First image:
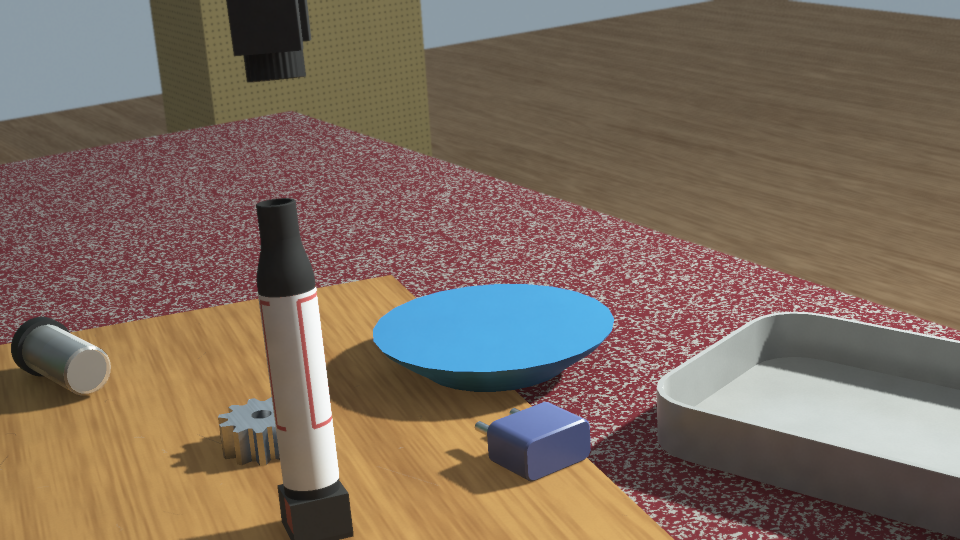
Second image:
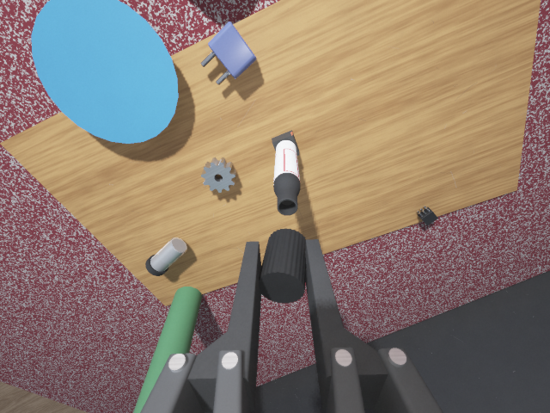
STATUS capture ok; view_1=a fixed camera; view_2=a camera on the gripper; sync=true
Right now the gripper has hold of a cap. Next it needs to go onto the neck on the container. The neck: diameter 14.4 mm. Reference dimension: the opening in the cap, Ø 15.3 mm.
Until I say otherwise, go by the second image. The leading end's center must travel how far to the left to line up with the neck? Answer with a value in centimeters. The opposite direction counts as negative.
-0.04
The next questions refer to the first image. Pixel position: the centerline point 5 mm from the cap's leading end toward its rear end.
[274, 65]
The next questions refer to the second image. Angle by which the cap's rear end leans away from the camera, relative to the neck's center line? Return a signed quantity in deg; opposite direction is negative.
1
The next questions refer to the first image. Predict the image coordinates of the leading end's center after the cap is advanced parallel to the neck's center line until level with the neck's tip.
[291, 200]
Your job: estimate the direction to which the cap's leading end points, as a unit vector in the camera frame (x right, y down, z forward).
[0.11, 0.99, 0.13]
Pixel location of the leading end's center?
[276, 79]
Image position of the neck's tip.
[275, 202]
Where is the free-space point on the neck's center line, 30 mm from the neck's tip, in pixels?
[265, 120]
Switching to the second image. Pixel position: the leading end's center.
[287, 243]
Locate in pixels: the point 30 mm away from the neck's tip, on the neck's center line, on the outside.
[288, 235]
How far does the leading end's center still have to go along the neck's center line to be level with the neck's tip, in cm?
4.41 cm
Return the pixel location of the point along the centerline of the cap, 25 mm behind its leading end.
[281, 281]
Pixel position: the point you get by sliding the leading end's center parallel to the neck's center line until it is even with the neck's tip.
[286, 200]
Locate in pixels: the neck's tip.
[287, 207]
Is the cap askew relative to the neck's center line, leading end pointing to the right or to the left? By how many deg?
Right, 7 degrees
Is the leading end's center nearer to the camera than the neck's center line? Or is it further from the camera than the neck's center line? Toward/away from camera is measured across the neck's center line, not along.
Nearer
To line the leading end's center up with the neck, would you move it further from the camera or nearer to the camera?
Further
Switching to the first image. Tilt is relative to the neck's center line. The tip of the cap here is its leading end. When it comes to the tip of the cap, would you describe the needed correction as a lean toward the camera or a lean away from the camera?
Away
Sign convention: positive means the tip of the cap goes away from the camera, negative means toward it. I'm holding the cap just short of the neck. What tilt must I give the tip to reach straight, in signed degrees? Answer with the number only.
7
